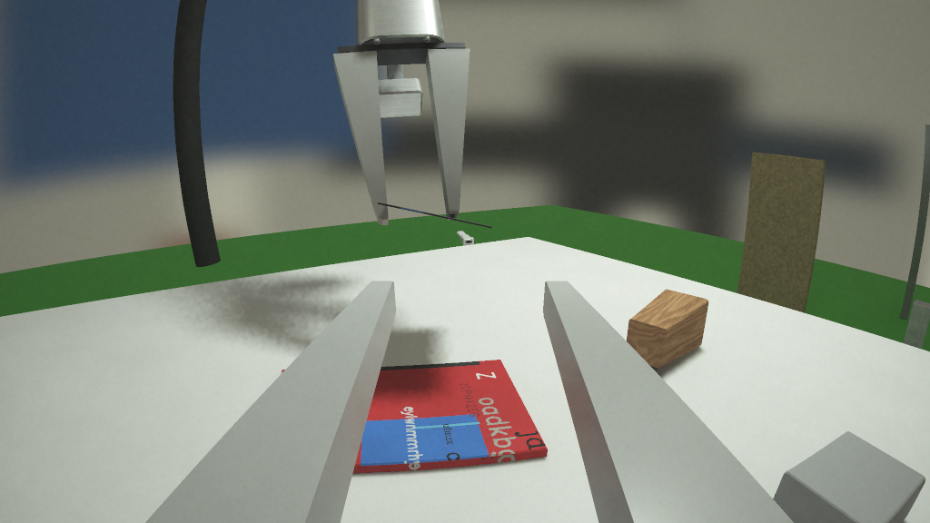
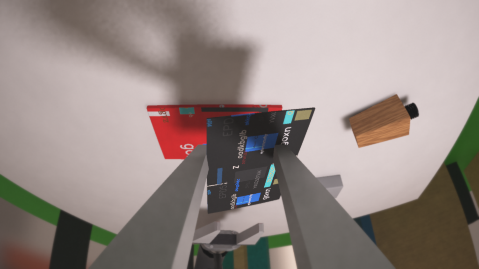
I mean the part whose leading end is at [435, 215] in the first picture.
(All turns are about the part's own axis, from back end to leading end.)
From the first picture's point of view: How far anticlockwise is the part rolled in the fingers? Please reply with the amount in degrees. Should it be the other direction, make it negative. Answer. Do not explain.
-16

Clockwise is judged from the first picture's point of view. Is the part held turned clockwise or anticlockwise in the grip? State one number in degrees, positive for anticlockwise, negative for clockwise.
-16

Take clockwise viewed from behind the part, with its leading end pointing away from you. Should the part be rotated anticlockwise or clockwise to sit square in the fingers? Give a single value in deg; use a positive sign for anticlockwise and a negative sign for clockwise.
-16

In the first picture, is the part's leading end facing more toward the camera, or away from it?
toward
